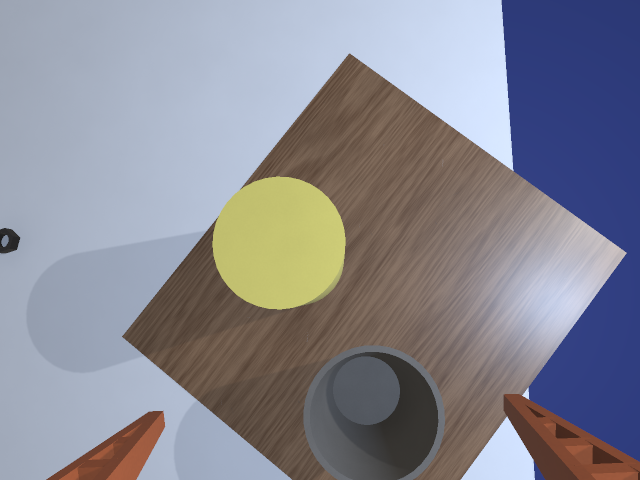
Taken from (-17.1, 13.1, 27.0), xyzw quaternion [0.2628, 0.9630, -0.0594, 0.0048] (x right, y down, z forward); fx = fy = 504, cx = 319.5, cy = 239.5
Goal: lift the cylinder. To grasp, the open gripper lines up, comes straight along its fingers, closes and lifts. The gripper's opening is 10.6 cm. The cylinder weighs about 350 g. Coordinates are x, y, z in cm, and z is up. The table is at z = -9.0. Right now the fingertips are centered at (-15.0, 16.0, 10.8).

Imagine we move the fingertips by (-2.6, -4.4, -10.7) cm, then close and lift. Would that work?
No.

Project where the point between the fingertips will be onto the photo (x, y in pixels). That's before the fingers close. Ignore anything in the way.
(335, 265)

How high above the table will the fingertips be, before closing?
9.1 cm

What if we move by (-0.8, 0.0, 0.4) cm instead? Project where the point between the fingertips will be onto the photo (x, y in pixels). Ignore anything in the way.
(354, 400)

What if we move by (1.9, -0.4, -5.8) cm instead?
(291, 394)

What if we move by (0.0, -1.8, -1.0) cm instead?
(305, 356)

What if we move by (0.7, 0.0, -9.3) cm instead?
(322, 375)
